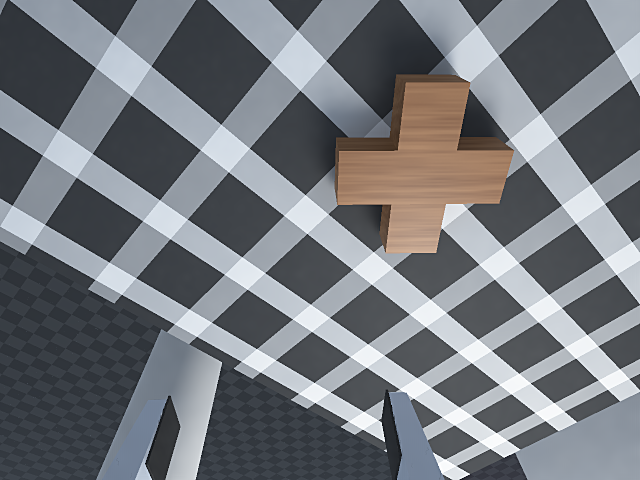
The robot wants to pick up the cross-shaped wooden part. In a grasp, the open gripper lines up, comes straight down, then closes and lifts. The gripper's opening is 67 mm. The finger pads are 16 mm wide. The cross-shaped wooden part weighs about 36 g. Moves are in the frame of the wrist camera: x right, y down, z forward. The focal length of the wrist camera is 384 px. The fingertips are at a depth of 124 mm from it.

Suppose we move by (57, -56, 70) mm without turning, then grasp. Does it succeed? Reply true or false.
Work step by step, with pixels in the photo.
Open fingertips: (340, 237) and (472, 235)
Their height above the table: 10 mm
Way in: clear.
The fingers overlap it by 8 mm from their tips.
Width at the pads: 24 mm
Once gripped, the pads press on it head-on.
Weight: about 36 g
Center of mass: (417, 170), 35 mm horizontally from the middle of where it's gripped
The pads can hold that.
Answer: true
